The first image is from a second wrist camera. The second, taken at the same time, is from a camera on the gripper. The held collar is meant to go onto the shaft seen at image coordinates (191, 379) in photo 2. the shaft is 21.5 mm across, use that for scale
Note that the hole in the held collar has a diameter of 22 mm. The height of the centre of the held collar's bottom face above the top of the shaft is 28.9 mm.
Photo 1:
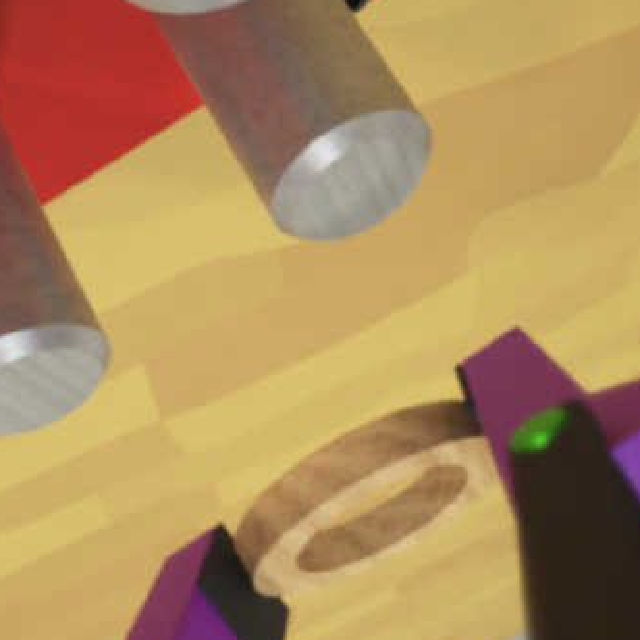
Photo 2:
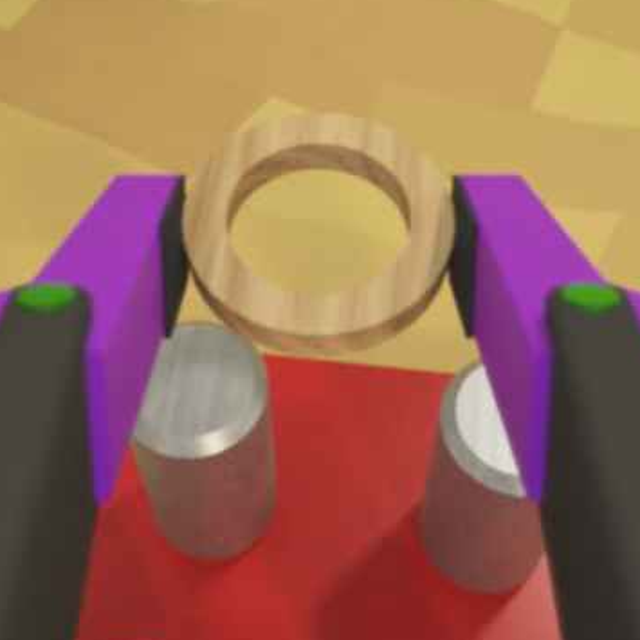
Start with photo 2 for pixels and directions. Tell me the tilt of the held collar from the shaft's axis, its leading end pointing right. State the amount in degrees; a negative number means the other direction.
0.0

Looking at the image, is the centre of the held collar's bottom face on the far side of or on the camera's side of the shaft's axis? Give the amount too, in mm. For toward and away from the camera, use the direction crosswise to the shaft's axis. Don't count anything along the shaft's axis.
1.6 mm to the far side

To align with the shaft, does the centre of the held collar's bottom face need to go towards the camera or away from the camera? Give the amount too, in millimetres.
1.6 mm towards

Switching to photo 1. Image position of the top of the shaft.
[361, 191]

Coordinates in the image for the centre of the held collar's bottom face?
[361, 481]

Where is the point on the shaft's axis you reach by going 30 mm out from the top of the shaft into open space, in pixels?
[490, 394]

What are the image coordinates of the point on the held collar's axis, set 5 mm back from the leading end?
[382, 518]

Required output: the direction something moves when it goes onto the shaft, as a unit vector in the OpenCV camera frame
[-0.47, -0.81, 0.36]

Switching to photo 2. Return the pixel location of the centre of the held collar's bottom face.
[318, 240]

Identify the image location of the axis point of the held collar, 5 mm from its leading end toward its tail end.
[318, 216]

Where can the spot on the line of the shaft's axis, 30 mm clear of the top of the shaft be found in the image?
[168, 261]

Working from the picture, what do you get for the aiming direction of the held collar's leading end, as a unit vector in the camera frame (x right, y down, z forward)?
[0.00, 0.63, 0.78]

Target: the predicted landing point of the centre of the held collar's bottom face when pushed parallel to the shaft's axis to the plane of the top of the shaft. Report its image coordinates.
[318, 354]

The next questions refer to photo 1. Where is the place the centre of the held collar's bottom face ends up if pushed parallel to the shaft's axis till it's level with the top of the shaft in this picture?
[252, 288]
